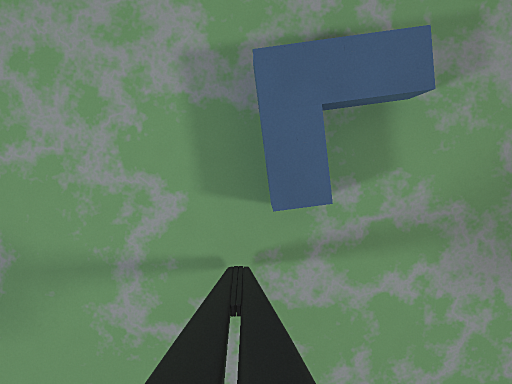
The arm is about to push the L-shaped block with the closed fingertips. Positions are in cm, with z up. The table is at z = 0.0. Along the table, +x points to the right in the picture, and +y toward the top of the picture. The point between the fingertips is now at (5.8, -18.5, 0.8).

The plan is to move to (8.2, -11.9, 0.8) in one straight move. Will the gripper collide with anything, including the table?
Yes.

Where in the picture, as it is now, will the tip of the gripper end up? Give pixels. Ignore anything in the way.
(287, 134)

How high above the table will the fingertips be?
0.8 cm

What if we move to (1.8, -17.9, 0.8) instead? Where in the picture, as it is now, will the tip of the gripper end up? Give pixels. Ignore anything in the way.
(155, 259)
